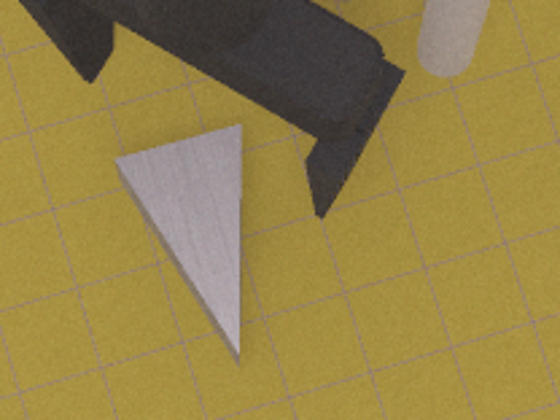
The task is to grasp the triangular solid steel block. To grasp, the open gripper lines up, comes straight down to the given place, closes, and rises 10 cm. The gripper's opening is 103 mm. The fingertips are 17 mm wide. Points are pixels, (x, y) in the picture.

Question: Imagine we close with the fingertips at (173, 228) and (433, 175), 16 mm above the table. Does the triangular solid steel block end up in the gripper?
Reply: No
